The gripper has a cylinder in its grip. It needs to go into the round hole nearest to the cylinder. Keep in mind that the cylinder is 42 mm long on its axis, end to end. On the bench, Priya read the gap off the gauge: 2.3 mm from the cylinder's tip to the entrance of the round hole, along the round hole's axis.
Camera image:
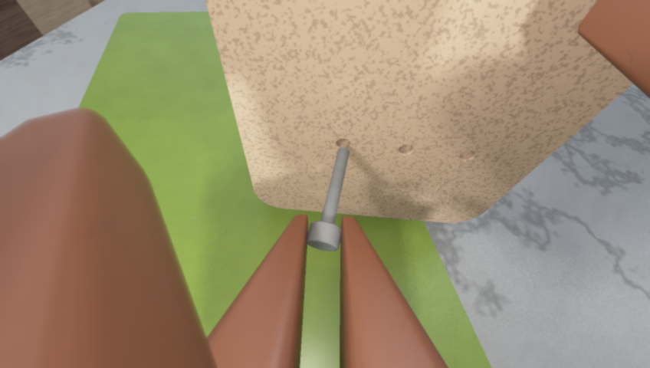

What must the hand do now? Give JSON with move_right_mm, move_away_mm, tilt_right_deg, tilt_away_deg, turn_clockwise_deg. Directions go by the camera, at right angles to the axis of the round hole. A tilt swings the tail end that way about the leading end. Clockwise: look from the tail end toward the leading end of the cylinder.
{"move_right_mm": -0.3, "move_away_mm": -1.6, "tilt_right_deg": 9, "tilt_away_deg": -6, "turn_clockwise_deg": 0}
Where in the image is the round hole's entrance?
(343,144)
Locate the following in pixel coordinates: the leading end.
(343,150)
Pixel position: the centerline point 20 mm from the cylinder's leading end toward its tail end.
(334,191)
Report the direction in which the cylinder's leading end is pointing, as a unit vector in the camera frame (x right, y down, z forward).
[0.22, -0.86, 0.47]
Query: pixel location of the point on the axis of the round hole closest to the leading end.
(343,148)
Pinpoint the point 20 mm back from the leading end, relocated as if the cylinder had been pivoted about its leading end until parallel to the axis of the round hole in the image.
(342,189)
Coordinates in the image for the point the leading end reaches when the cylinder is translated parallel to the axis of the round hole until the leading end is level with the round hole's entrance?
(343,146)
